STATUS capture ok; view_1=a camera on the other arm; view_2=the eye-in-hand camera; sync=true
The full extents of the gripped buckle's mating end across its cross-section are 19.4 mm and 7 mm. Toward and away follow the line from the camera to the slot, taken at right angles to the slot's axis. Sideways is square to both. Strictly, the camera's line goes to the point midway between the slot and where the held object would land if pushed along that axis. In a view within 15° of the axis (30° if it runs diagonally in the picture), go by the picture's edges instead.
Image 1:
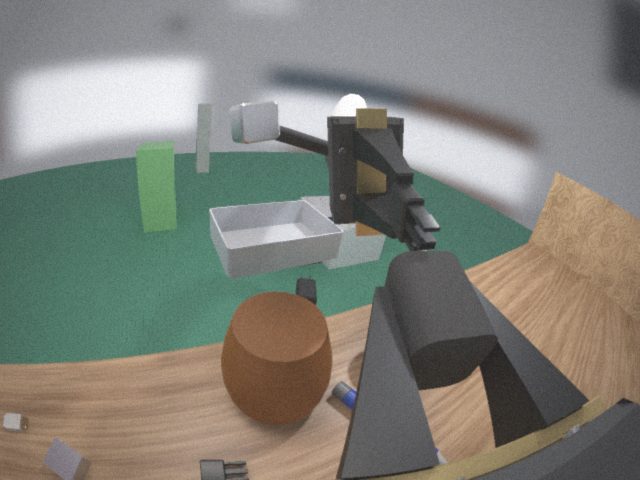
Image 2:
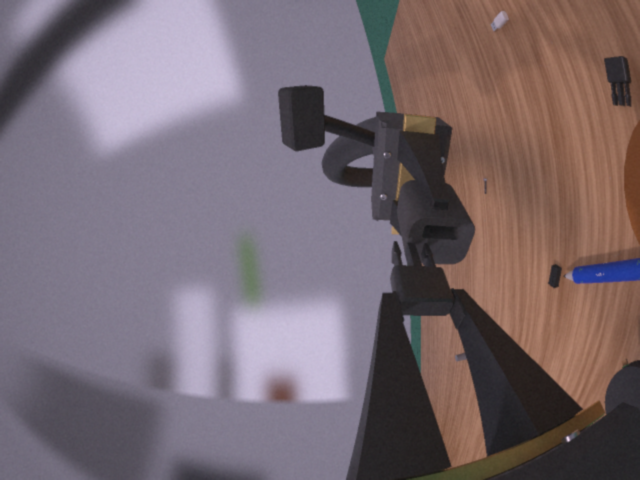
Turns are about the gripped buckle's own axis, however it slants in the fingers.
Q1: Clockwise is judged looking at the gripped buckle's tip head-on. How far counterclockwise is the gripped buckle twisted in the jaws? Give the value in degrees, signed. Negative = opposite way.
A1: 0

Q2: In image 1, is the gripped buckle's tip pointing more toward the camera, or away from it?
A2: Toward
